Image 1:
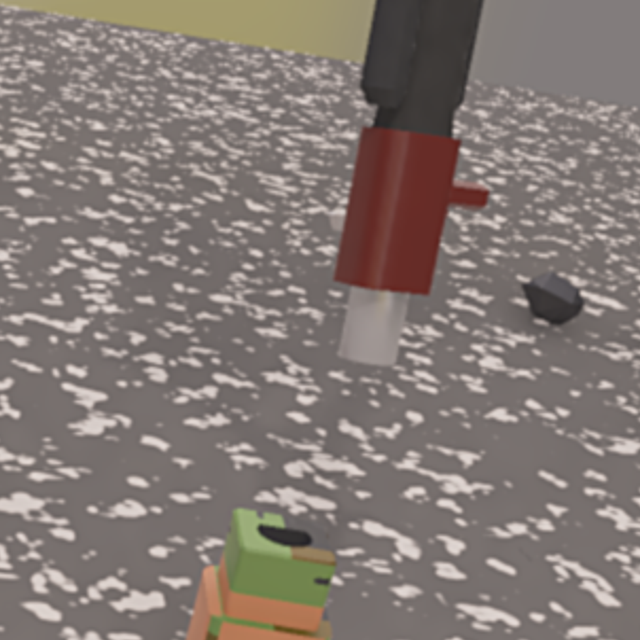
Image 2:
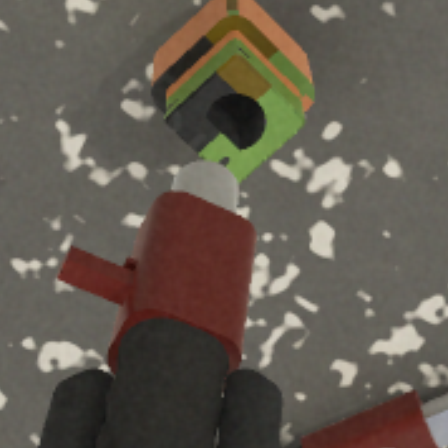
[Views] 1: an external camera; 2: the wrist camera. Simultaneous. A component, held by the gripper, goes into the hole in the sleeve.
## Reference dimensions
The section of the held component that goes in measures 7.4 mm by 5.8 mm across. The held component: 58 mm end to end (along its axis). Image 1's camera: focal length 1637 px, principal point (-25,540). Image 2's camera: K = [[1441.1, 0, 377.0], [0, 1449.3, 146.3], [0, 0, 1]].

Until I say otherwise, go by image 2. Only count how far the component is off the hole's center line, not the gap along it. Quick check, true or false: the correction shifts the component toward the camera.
False

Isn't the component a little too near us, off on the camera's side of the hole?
Yes

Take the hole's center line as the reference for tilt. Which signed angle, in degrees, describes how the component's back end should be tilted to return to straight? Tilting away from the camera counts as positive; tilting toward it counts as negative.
-9°

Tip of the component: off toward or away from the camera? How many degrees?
Toward, 9°

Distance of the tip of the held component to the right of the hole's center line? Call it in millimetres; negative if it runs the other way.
-3.8

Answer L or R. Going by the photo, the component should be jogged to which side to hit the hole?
R

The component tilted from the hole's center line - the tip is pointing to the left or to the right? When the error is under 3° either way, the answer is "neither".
Right

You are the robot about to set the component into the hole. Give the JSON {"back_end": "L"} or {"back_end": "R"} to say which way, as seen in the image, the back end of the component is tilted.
{"back_end": "L"}

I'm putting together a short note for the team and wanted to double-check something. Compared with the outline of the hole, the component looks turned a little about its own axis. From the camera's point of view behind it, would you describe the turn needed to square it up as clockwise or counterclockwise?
Clockwise

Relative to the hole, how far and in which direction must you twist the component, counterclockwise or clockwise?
Twist it 20° clockwise.
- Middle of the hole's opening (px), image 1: (284,534)
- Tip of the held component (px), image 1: (366,359)
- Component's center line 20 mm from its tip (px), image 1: (397,205)
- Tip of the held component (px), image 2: (205,187)
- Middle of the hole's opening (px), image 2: (235,122)
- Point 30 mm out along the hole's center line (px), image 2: (242,222)
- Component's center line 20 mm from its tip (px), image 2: (185,298)
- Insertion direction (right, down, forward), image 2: [-0.12, -0.38, 0.92]
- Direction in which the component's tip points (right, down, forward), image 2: [0.00, -0.52, 0.86]
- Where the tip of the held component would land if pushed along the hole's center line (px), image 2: (204,103)
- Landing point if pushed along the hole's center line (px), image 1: (316,536)
